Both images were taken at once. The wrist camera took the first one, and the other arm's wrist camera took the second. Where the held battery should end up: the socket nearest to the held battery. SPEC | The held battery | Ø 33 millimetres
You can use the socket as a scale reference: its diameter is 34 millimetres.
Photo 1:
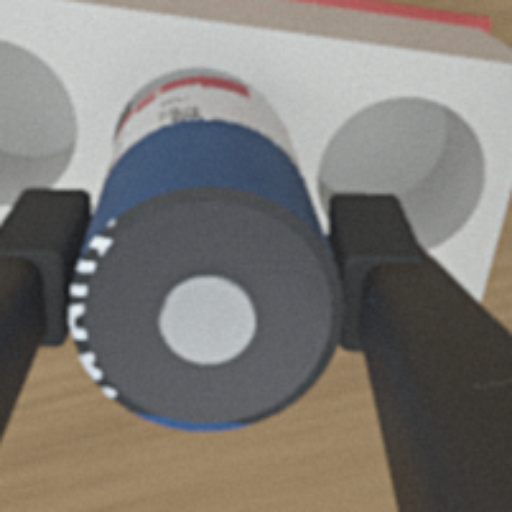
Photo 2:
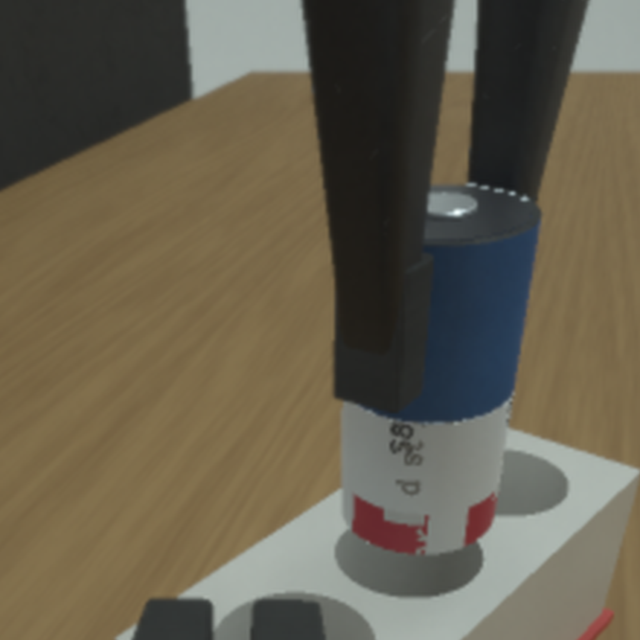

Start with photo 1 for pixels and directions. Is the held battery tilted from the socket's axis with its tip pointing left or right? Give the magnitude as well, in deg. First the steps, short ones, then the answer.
Tip at [203, 164]
50 mm back along its center line: [207, 279]
If it were straight, that would be at [195, 282]
The difference has a component of 11.7 px right
At about 7.63 px/mm, that's 11.7 / 7.63 = 1.5 mm
Its back end leans asin(1.5 / 50) = 2° that way, so its tip points left
Answer: Left, 2 degrees

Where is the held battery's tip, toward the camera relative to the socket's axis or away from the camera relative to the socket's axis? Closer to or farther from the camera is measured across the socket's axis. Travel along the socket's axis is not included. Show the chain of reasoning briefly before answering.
Photo 1: tip at [203, 164], socket at [198, 152]
Photo 2: tip at [416, 510], socket at [408, 552]
Let g be the gap along the axis, d the offset away from photo 1's camera, and s the offset to the right in photo 1
s ≈ 1.1 mm
In photo 1 it looks 2.0 mm out along the axis: 0.3 g + 0.95 d - 0.01 s = 2.0
In photo 2 it looks 9.4 mm out along the axis: 0.82 g + 0.28 d - 0.5 s = 9.4
Solving: g = 12.8 mm, d = -1.9 mm
Answer: Toward

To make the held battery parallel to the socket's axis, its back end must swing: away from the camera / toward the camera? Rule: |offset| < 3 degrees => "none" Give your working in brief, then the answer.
If it were straight, the held battery would be seen about 18° from end-on
It's seen about 17° from end-on
Its back end leans 18 - 17 = 1° toward the camera, so its tip points away from the camera
Answer: none
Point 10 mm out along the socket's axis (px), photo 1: [197, 168]
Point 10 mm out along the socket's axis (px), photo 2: [411, 515]
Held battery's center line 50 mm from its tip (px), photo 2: [436, 276]
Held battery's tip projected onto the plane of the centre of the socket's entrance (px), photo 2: [412, 557]
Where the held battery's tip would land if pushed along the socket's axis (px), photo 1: [205, 144]

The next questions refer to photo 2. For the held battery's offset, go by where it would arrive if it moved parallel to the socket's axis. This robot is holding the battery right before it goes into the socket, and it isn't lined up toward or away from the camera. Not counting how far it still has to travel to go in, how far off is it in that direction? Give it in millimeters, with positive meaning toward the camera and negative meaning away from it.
+1.8 mm

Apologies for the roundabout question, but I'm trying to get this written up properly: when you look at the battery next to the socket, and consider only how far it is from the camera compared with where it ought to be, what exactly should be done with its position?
Move it farther from the camera
